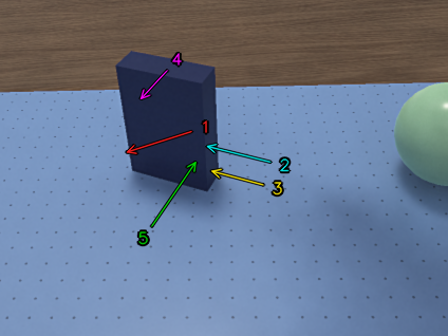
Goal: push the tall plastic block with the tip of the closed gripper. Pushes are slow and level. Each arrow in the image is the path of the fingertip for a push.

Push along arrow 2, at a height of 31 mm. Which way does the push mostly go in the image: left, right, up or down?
left

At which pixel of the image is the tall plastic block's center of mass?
[170, 122]

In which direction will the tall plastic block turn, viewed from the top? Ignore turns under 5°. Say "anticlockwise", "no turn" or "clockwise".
no turn
